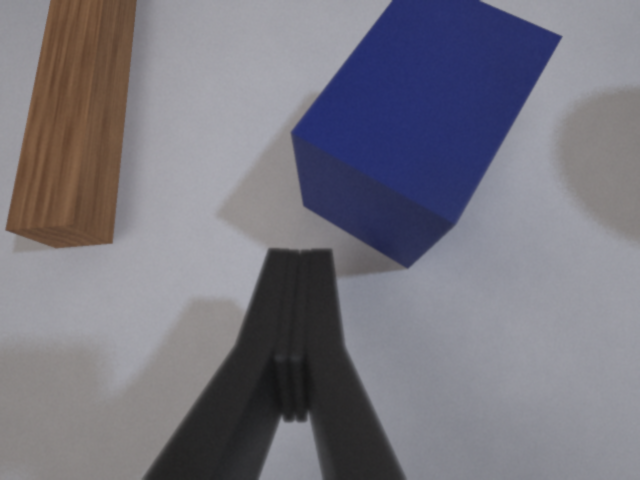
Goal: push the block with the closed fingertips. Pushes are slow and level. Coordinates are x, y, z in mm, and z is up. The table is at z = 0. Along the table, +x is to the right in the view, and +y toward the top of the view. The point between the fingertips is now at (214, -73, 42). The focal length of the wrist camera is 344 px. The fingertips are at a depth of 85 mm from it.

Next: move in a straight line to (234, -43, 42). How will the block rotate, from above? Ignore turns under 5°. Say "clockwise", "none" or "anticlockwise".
none

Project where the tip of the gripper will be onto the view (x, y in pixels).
(376, 172)

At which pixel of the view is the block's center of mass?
(410, 135)
